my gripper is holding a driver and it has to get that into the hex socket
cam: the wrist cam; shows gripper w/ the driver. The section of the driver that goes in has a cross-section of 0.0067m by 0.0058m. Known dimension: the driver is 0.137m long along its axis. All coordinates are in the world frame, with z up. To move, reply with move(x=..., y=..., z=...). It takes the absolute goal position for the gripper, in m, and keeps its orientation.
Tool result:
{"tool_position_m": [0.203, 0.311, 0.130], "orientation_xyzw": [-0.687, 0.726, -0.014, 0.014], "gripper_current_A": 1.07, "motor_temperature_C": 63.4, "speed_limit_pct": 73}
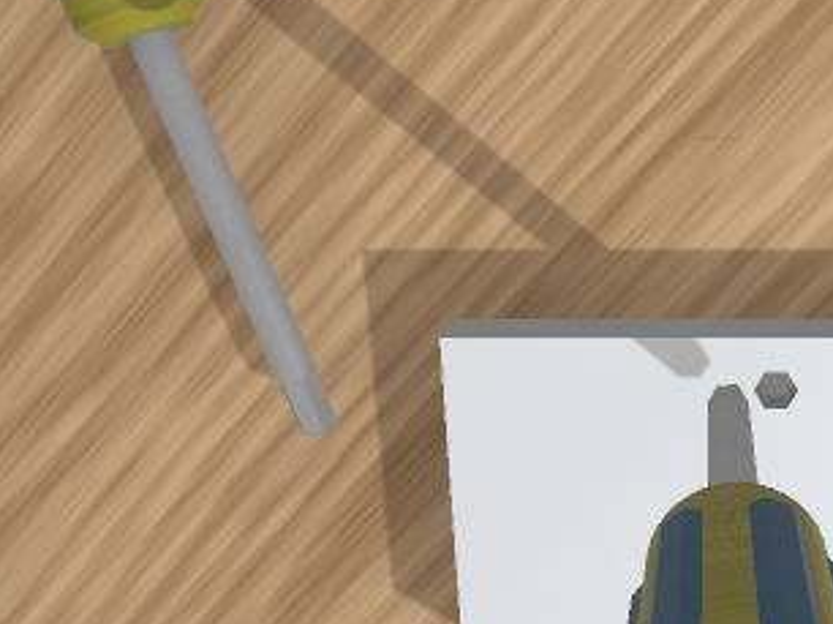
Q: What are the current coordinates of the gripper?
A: [0.203, 0.311, 0.130]
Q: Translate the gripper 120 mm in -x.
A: move(x=0.083, y=0.311, z=0.130)
